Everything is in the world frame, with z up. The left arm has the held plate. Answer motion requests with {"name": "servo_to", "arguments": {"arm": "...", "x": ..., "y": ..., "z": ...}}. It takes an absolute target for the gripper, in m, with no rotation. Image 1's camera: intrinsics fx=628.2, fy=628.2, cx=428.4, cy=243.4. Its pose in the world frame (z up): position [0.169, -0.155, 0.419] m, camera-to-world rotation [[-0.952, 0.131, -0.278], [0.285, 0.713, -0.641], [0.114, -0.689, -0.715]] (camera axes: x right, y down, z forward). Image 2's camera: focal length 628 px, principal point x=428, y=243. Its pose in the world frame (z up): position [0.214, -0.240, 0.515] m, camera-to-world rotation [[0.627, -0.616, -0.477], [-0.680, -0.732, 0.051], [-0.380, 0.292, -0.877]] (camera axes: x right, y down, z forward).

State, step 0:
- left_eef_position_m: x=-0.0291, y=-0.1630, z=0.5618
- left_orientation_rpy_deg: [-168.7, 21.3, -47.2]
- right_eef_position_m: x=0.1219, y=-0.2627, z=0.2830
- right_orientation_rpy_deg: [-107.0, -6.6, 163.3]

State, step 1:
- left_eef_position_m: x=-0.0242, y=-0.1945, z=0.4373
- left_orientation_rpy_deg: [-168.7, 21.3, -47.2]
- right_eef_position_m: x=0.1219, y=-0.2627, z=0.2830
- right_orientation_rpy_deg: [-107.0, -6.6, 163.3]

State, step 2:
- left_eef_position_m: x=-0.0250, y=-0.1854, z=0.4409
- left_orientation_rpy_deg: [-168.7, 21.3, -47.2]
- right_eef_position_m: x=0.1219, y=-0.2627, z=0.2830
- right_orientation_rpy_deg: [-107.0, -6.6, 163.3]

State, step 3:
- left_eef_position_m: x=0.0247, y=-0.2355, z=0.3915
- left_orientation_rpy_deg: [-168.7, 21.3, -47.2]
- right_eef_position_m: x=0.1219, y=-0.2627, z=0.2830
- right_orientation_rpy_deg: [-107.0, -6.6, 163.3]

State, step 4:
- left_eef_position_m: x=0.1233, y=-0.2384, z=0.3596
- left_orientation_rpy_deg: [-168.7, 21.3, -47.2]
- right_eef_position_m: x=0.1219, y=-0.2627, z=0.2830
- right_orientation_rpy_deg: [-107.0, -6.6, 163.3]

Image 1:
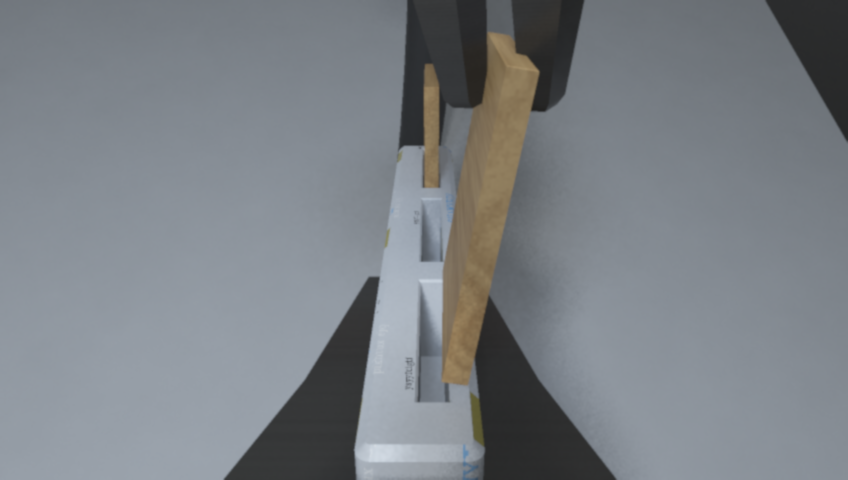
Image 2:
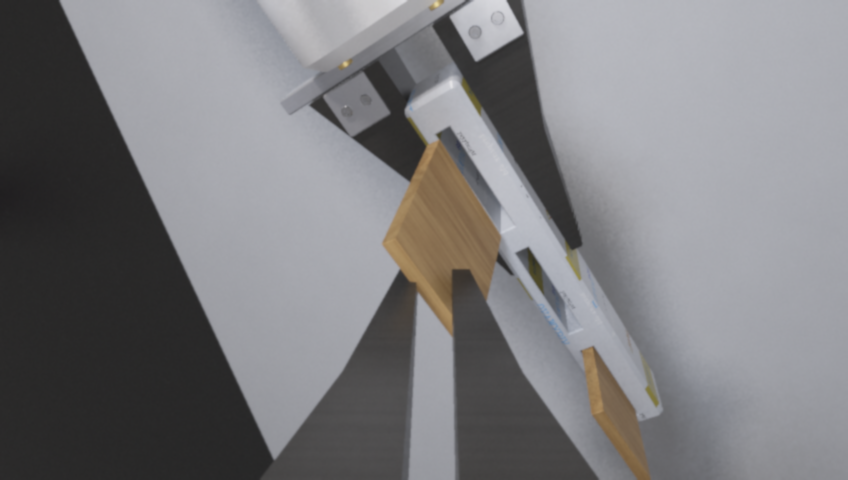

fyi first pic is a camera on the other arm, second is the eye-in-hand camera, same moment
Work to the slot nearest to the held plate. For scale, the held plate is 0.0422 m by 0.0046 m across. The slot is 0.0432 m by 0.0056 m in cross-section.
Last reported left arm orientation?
[-168.7, 21.3, -47.2]
